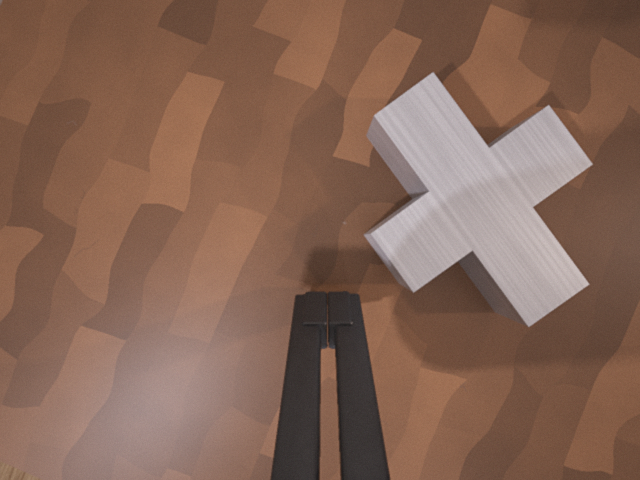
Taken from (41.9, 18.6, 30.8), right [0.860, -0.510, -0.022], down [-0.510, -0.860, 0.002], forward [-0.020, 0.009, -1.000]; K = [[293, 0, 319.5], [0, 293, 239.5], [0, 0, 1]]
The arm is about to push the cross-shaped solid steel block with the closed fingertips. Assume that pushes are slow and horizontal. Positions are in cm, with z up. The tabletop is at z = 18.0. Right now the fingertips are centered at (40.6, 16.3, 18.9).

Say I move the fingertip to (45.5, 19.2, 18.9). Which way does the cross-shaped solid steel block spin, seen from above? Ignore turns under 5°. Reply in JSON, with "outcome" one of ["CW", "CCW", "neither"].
{"outcome": "CW"}

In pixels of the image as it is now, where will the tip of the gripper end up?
(394, 182)

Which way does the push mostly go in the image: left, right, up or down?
up
